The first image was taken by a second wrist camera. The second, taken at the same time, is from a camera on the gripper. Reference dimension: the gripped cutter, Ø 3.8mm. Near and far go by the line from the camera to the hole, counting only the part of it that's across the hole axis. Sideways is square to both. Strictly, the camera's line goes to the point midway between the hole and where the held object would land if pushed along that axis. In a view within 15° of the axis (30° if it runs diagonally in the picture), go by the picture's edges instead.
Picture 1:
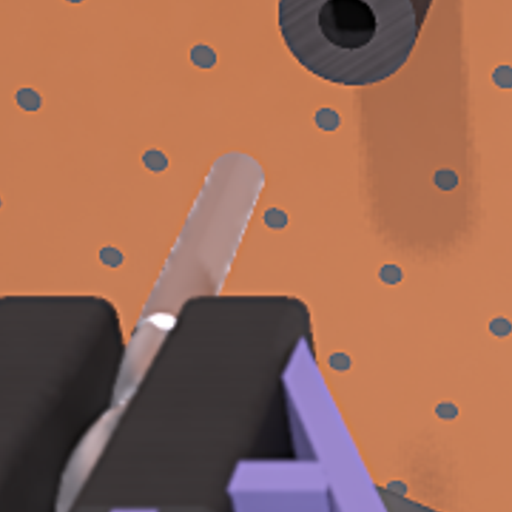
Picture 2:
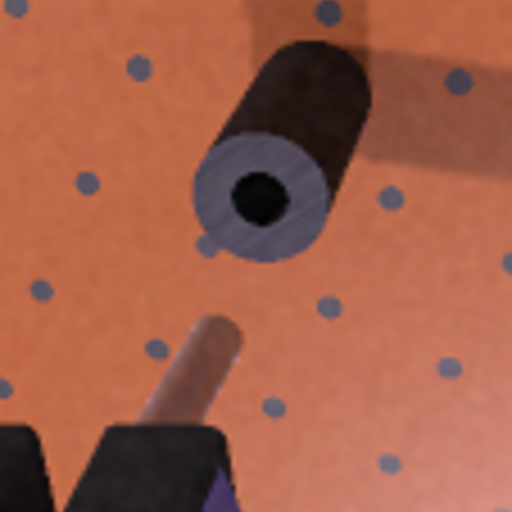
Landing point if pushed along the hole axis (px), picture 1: [318, 36]
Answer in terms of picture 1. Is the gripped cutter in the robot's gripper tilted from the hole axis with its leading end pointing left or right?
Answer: Left
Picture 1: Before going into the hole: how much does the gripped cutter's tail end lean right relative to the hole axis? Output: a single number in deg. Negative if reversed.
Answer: 3
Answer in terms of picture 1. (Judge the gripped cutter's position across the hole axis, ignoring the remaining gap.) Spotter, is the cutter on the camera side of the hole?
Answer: No
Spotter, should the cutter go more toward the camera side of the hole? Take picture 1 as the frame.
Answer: Yes
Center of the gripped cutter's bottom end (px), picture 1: [238, 173]
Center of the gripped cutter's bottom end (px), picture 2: [219, 335]
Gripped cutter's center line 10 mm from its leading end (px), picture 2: [177, 409]
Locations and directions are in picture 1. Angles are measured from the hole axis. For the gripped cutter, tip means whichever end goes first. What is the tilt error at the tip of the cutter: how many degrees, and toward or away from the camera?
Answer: 2° away from the camera
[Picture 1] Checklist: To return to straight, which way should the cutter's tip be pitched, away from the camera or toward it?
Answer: The tip should be pitched 2° toward the camera.
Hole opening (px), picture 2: [260, 199]
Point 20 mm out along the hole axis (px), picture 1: [297, 114]
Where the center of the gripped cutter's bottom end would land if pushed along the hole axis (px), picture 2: [289, 184]
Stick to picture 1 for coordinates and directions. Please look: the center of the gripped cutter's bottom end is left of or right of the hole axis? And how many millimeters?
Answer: Left, 1.6 mm
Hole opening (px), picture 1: [347, 22]
